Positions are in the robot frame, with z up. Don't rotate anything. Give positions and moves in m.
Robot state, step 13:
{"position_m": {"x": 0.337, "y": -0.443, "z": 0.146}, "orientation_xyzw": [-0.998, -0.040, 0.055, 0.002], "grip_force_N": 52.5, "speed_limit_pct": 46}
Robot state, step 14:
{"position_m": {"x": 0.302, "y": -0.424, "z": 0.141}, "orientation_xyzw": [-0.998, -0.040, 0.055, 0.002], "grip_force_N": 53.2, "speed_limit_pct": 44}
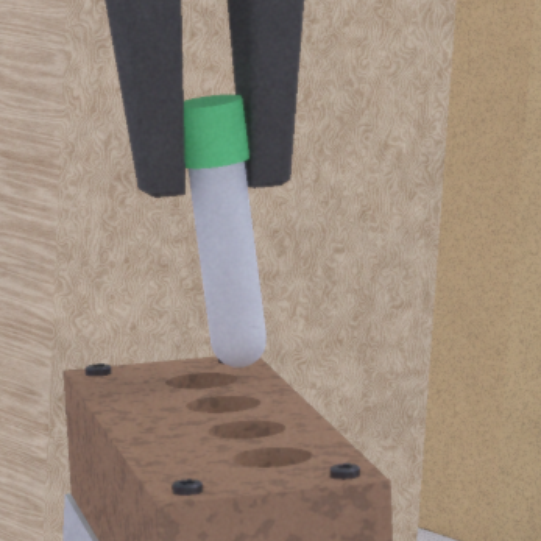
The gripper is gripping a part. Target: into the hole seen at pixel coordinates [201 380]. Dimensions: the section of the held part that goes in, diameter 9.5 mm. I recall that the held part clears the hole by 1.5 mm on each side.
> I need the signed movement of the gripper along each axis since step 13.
{"x": -0.035, "y": 0.019, "z": -0.005}
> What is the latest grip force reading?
53.2 N
